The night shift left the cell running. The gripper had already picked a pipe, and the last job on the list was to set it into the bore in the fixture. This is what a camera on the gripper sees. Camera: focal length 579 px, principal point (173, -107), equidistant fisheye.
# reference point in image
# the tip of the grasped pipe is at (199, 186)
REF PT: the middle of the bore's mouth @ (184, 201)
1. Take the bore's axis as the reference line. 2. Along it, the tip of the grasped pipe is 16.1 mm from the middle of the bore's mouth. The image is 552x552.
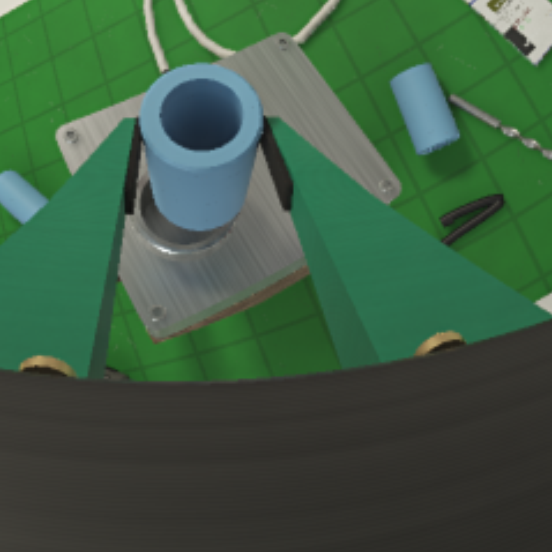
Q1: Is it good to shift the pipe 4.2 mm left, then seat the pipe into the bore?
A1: Not yet. Swing the pipe's back end 2.1 deg right, pivoting on its tip. Then make that move, and slide it straight in.
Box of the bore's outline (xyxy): [139, 161, 228, 243]
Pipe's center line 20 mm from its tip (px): (200, 161)
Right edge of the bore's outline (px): (228, 205)
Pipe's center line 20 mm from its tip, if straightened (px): (203, 163)
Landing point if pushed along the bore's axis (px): (197, 201)
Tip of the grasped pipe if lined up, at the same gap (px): (185, 186)
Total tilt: 2.5 deg
